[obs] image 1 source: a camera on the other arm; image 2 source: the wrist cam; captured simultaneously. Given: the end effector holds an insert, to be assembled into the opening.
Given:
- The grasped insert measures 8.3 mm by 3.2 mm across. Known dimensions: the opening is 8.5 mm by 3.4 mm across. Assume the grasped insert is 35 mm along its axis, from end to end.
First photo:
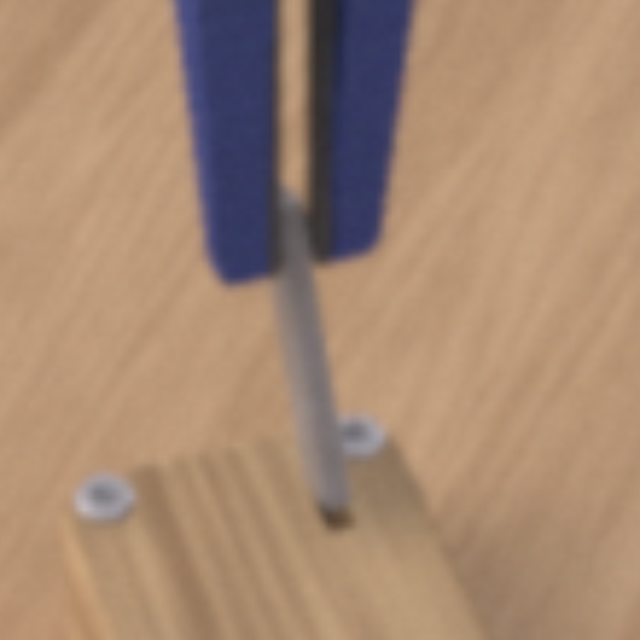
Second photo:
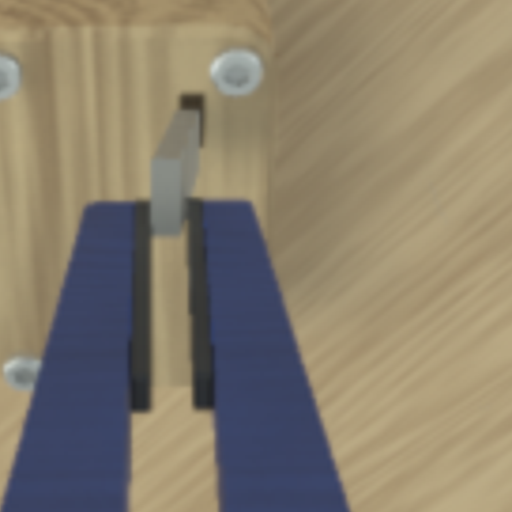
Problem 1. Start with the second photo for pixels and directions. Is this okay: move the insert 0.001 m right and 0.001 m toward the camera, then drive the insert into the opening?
No. Tilt the insert's back end 4 deg right and 23 deg away from the camera, pivoting on its leading end. Then make that move, and push it straight in.

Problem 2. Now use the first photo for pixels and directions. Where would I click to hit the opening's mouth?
(331, 503)

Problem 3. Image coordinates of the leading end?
(328, 492)

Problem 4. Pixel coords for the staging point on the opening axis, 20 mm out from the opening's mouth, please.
(340, 376)

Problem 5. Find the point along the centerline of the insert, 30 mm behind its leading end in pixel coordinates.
(284, 238)

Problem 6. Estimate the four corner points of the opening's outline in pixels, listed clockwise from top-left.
(304, 480), (332, 473), (357, 527), (329, 534)

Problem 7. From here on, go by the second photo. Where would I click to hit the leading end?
(186, 141)

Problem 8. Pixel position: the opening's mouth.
(192, 120)

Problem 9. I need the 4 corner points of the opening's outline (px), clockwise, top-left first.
(179, 92), (206, 92), (206, 148), (179, 148)

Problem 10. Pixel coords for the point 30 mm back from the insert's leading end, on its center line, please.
(169, 188)

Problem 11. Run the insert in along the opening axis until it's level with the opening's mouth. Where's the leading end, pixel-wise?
(186, 128)

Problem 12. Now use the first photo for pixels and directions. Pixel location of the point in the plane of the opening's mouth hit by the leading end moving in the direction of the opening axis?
(326, 512)
